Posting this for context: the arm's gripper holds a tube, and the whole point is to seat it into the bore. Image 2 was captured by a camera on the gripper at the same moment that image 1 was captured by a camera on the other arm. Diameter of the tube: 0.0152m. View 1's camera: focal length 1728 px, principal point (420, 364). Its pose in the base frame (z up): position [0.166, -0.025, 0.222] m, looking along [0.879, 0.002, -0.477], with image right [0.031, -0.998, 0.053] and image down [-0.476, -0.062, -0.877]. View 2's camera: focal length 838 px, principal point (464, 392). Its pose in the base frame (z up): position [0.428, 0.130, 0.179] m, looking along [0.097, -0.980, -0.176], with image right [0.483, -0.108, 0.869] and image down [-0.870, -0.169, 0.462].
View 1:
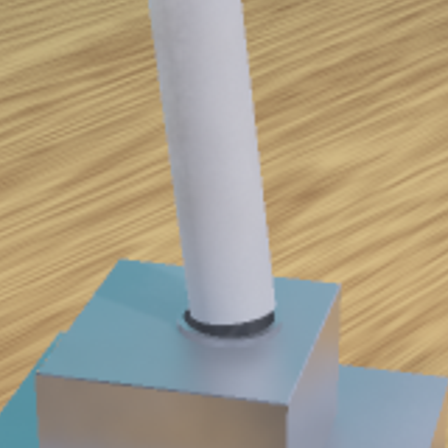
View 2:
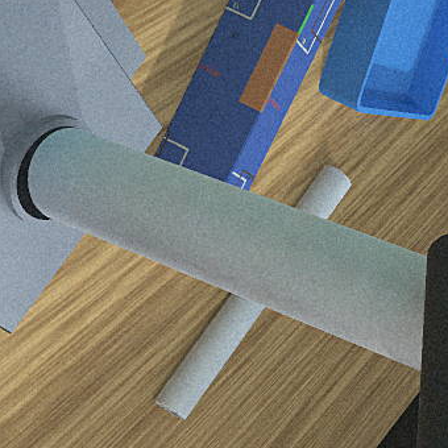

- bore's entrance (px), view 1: (229, 316)
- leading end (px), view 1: (232, 308)
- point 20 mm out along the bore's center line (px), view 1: (229, 213)
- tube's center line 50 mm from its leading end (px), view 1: (198, 30)
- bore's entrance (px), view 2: (57, 174)
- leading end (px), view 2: (67, 175)
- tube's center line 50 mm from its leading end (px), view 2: (324, 274)
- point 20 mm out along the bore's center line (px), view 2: (156, 226)
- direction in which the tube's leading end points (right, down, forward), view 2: [-0.88, -0.37, 0.29]
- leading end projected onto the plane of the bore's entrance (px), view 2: (61, 171)
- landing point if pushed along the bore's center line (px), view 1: (232, 314)
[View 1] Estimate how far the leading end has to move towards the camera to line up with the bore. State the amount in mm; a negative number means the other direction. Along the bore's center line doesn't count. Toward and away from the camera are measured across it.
+0.6
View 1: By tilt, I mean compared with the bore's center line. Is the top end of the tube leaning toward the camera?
No
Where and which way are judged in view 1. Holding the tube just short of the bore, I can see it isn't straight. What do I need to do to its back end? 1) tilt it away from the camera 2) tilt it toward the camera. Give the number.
2
